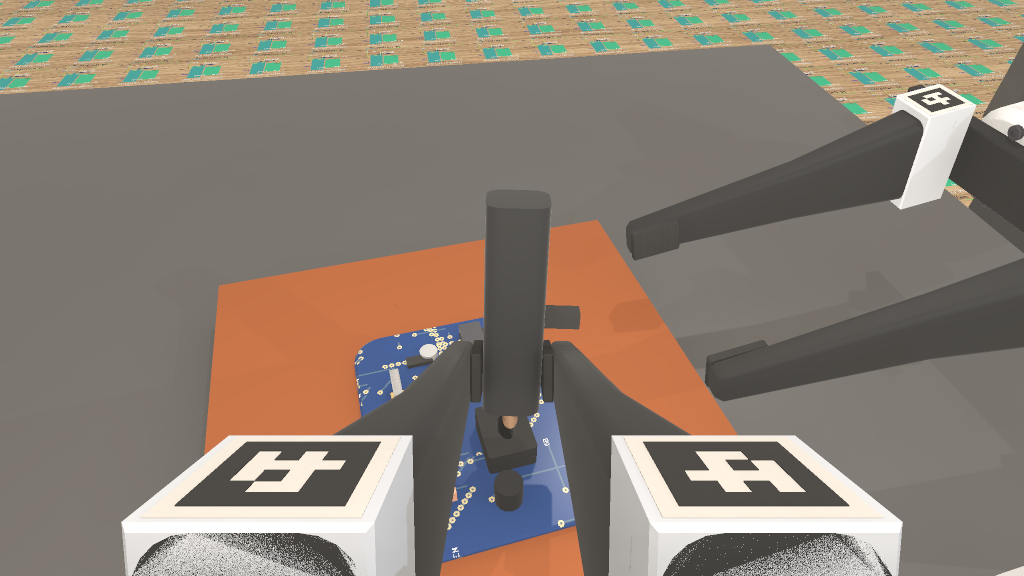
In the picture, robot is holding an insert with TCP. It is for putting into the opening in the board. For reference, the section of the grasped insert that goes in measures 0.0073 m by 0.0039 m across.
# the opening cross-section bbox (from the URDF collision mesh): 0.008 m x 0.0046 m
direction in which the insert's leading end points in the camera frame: [-0.03, 0.91, 0.42]
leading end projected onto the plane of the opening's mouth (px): (509, 439)
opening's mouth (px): (505, 427)
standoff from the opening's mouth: 8.9 mm
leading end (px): (509, 420)
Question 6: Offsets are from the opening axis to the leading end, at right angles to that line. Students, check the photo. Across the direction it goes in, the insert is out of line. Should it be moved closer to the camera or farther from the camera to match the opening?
Farther
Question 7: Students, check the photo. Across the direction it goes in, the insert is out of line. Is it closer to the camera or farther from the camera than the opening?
Closer
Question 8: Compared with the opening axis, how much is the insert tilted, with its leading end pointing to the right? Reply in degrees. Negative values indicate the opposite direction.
-2
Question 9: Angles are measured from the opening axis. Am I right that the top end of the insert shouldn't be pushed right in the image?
Yes
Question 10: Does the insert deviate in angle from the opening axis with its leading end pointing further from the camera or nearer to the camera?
nearer
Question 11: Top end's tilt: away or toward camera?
away
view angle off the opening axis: 35°
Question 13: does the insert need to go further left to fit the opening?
yes
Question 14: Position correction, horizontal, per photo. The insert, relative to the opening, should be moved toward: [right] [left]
Left
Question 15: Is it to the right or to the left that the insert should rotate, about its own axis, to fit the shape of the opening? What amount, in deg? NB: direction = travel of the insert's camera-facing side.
right, 16°
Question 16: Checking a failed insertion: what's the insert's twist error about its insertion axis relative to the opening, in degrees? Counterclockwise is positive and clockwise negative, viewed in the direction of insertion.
-16°
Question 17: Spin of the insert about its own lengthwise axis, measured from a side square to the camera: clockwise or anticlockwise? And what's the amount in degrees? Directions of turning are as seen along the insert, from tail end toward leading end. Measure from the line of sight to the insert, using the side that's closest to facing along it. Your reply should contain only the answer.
anticlockwise, 1°
